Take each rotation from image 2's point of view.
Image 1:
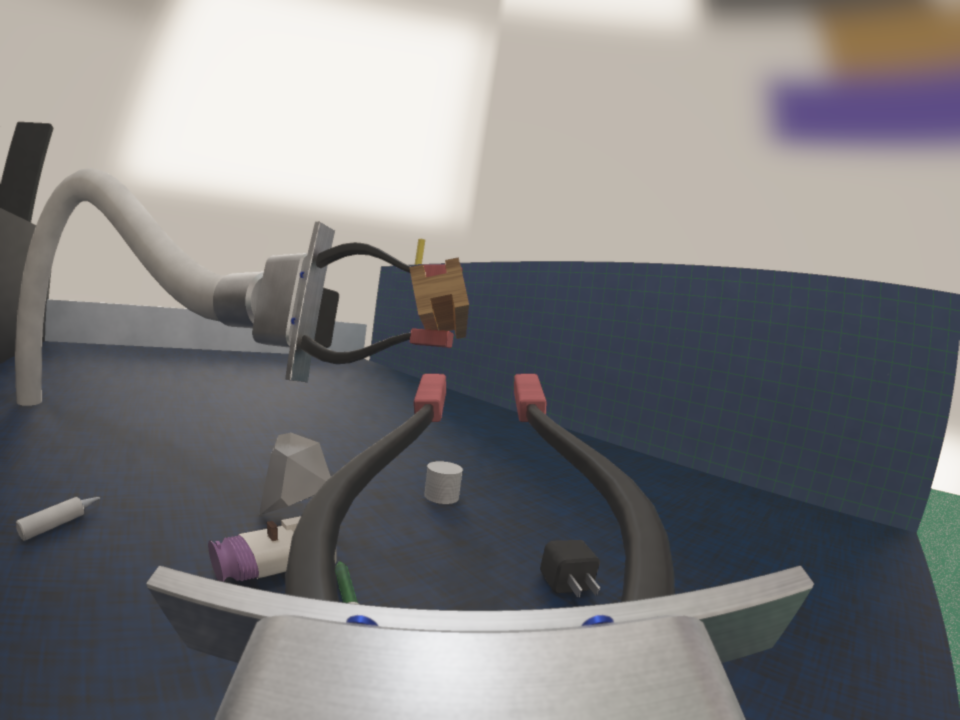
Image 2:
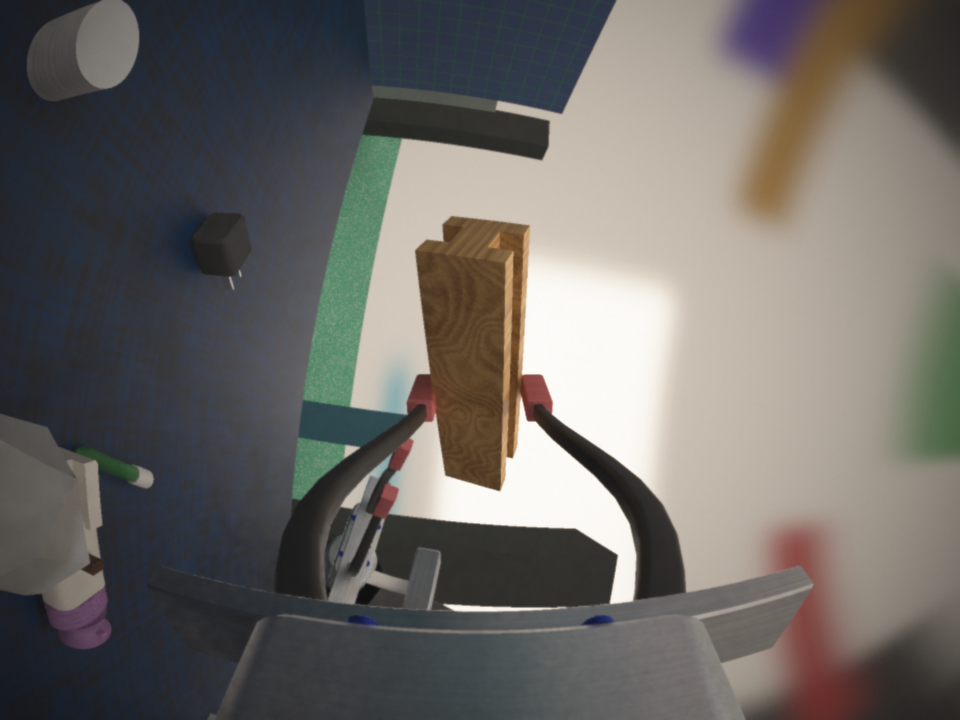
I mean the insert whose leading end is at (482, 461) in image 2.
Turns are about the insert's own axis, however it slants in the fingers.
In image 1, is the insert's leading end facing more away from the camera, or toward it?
toward

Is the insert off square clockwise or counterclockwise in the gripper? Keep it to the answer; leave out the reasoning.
clockwise

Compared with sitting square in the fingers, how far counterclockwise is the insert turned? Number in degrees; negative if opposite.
-20
